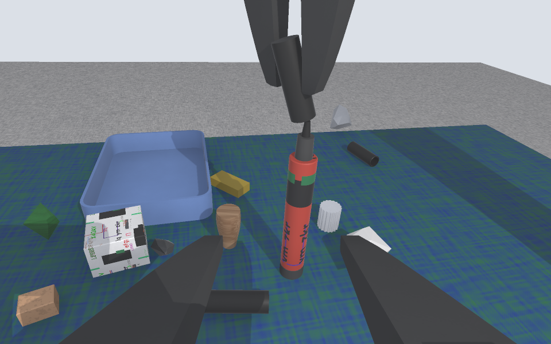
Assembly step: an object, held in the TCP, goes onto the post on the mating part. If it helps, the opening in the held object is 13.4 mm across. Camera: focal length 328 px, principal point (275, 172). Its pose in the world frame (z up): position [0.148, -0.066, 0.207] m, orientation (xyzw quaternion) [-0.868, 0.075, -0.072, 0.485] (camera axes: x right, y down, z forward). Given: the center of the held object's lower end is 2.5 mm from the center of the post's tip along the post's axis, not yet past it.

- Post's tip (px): (307, 120)
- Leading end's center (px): (303, 117)
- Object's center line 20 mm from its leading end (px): (295, 85)
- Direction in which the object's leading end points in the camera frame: [0.26, 0.84, 0.48]
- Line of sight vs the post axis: 68°
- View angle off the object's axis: 69°
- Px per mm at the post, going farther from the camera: 0.6
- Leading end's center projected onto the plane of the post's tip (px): (302, 121)

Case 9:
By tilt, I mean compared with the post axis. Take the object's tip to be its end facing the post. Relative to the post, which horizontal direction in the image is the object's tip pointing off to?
Right

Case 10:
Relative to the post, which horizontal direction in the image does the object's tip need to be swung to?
Left

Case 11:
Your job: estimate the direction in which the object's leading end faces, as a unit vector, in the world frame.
[0.30, -0.09, -0.95]

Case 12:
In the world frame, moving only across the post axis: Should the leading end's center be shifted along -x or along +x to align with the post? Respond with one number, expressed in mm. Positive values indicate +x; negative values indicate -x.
3.2

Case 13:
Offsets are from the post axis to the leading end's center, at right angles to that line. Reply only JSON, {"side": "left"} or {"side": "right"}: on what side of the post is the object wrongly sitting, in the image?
{"side": "left"}

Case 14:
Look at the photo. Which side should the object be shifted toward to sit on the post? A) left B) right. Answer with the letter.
B

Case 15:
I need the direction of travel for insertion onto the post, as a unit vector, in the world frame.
[0.00, 0.00, -1.00]

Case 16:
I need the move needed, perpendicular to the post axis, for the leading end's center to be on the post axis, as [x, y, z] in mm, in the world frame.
[3.2, 0.8, 0.0]
